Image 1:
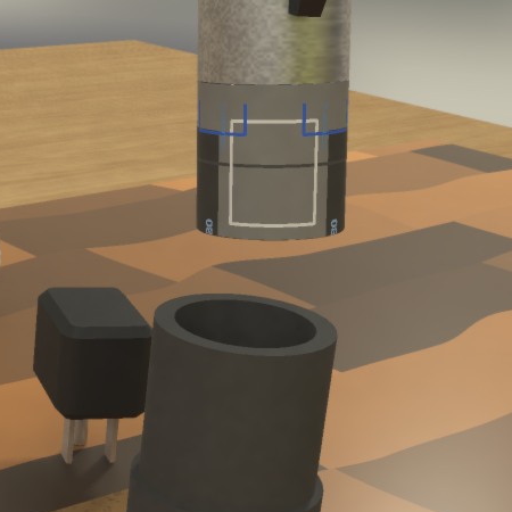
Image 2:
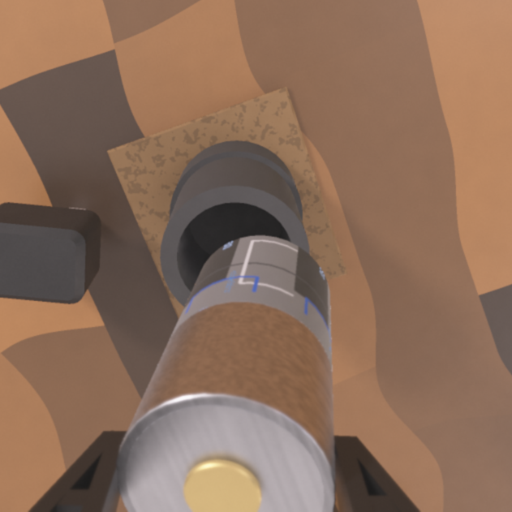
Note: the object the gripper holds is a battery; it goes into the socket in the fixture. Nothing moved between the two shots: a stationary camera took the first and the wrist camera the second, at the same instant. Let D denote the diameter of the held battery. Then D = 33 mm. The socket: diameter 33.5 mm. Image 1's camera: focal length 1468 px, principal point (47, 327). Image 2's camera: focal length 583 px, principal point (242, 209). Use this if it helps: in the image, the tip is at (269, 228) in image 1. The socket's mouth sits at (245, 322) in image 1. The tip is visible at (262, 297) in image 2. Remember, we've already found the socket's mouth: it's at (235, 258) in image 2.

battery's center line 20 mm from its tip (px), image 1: (271, 139)
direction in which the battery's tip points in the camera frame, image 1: [0.02, 0.97, 0.23]
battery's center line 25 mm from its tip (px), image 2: (250, 354)
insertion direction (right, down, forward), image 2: [0.00, -0.28, 0.96]
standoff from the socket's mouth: 25 mm
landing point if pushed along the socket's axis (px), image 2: (259, 259)
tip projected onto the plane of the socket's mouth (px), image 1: (256, 333)
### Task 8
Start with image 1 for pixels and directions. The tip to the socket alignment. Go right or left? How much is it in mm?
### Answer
3 mm left
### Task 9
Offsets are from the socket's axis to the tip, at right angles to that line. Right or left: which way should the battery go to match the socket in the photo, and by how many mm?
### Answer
Left, 3 mm
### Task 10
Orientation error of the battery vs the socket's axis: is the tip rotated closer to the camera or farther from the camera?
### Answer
closer
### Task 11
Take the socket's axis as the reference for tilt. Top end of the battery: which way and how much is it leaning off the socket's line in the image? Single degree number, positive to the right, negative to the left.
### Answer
-6°
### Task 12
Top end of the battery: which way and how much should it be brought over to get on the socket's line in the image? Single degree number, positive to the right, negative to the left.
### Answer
6°
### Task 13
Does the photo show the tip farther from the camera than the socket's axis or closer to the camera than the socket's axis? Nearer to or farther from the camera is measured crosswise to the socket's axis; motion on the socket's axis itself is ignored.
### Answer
closer
